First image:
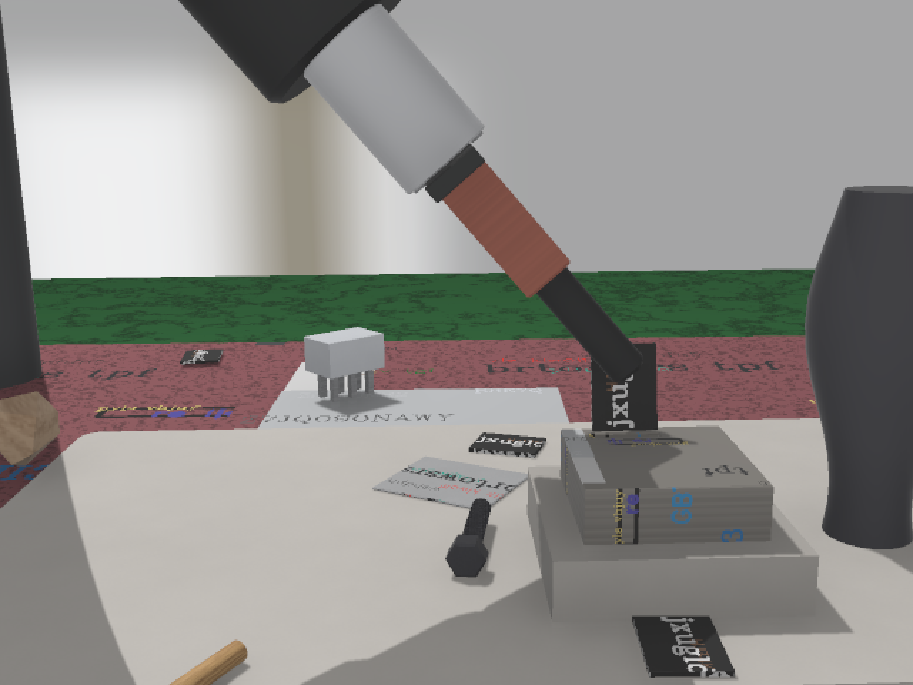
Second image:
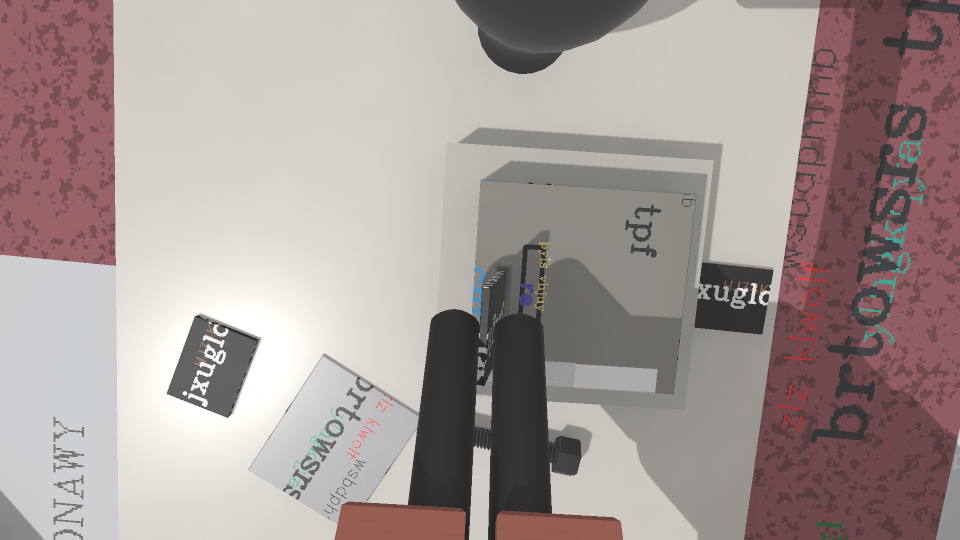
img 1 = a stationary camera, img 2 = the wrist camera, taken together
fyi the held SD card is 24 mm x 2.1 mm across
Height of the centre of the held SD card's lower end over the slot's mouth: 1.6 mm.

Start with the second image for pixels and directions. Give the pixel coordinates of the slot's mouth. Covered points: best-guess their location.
[500, 310]

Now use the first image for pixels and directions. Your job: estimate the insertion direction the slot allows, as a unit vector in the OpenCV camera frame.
[0.01, 0.97, 0.23]

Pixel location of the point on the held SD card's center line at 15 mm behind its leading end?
[623, 389]

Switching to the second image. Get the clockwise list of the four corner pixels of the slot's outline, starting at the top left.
[497, 266], [510, 267], [504, 352], [491, 352]

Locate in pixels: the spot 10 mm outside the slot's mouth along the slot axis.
[502, 317]

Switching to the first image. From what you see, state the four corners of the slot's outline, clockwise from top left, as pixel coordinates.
[588, 433], [657, 432], [659, 435], [590, 437]

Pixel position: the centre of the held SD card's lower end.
[624, 430]

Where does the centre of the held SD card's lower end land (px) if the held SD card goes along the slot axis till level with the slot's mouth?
[624, 434]

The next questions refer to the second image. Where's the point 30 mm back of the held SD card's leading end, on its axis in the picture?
[484, 335]

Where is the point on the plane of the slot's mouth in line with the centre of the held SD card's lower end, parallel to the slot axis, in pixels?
[499, 309]

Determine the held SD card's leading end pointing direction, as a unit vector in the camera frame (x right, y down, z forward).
[0.16, -0.12, 0.98]

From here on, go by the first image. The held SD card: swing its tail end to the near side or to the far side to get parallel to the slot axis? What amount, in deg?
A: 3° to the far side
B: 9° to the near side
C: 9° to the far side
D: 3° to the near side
B

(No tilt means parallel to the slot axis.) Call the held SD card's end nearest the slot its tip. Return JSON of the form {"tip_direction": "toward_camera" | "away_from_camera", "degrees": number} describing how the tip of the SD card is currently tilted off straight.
{"tip_direction": "toward_camera", "degrees": 9}

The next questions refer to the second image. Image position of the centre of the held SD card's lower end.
[500, 310]

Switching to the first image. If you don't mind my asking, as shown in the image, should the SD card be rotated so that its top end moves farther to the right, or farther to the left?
Its top end should move 2° farther to the right.

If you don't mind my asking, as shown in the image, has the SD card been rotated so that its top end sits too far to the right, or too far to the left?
Its top end sits 2° too far to the left.

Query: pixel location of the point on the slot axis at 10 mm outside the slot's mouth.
[624, 408]

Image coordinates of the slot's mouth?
[624, 434]

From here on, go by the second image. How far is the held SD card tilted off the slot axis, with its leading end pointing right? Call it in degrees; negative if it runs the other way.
9

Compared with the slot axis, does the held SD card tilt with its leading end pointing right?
Yes
